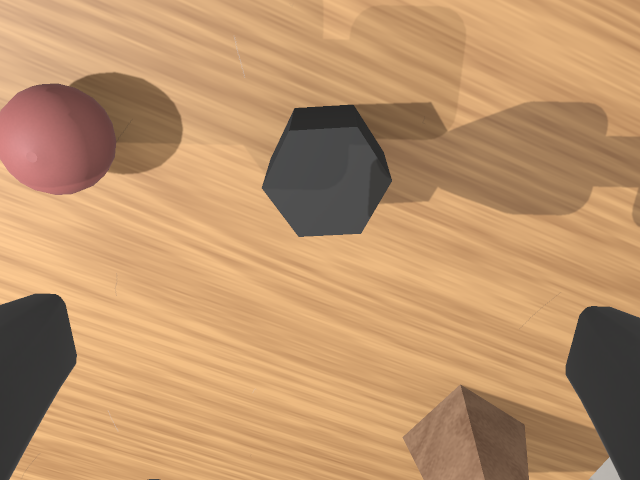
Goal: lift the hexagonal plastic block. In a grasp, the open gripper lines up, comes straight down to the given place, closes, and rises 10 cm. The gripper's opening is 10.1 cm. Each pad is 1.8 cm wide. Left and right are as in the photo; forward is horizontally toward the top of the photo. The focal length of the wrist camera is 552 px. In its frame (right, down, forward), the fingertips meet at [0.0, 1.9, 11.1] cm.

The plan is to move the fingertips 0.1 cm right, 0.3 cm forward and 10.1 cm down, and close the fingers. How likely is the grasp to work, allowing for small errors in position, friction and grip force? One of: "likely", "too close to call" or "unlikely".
likely
